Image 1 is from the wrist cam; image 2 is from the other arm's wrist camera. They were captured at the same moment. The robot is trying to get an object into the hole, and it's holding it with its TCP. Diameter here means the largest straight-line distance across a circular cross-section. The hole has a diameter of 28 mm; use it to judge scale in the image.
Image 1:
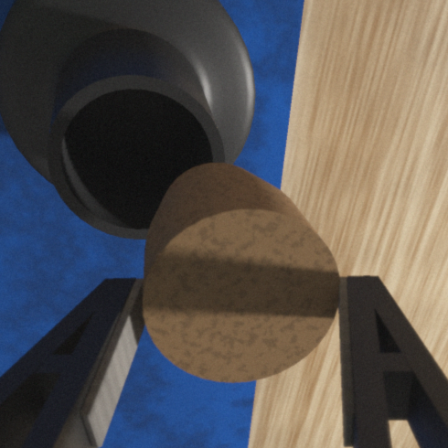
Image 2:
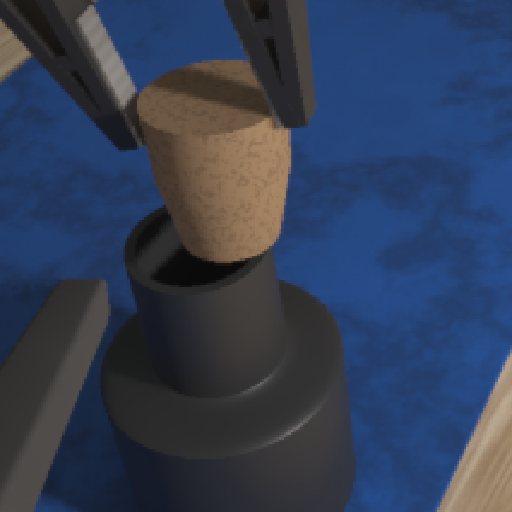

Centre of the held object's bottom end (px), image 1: [216, 216]
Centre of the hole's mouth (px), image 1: [139, 164]
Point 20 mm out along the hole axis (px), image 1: [145, 213]
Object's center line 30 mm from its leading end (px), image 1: [242, 295]
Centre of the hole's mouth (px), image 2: [197, 242]
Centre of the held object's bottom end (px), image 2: [231, 231]
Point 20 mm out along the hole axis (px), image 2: [182, 171]
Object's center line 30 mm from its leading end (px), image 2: [214, 105]
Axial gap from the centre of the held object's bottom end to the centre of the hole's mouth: 12 mm
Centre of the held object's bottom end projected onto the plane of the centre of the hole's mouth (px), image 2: [238, 271]
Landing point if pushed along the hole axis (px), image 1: [208, 189]
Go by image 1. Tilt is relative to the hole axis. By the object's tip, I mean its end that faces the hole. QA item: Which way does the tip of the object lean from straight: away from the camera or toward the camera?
The tip leans 5° away from the camera.
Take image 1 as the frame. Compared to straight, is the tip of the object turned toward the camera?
No
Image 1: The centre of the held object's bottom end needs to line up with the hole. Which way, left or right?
Left
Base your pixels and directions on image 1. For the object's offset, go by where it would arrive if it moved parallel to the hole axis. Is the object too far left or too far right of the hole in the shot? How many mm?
Right, 12 mm
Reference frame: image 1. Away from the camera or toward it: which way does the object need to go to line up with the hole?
toward
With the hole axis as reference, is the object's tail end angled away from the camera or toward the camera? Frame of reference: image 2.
Away
